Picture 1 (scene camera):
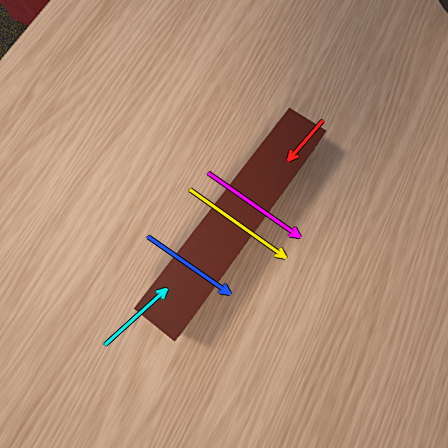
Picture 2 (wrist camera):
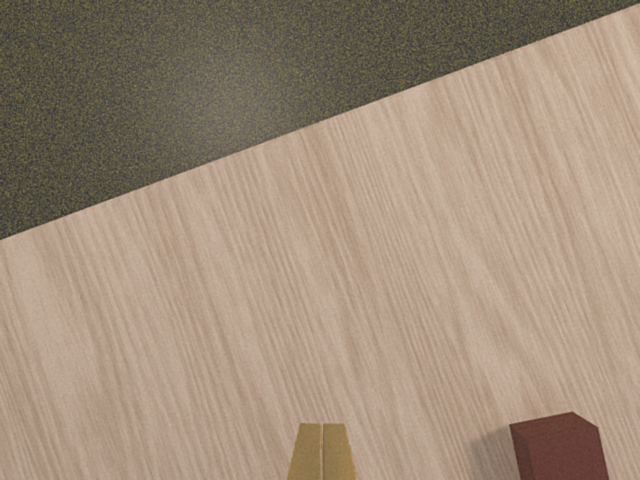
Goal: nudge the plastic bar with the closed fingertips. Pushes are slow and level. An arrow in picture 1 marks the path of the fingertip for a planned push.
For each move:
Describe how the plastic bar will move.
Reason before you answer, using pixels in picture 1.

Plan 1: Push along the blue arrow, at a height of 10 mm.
Center of mass: (236, 217)
Path: (148, 237) to (229, 293)
Looking along the push, its line passes 46 mm right of the center of mass.
Pushing on the right turns it counterclockwise.
Answer: It slides, and turns counterclockwise by about 30° (seen from above).
